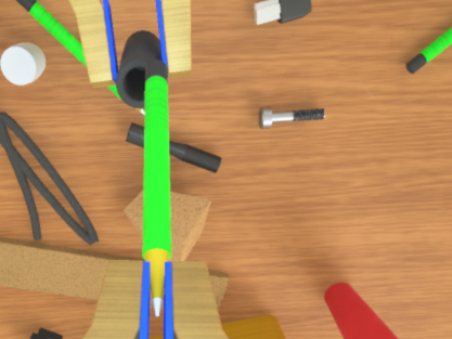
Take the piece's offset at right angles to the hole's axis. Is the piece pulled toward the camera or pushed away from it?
pulled
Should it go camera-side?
No.
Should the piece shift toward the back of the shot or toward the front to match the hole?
Toward the back
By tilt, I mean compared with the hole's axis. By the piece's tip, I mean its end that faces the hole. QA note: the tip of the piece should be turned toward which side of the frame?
Right
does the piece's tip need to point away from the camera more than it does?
yes
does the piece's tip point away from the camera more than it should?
no
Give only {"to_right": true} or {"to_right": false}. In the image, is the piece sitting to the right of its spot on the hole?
{"to_right": true}
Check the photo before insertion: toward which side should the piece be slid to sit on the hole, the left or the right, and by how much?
The left, 6.1 mm
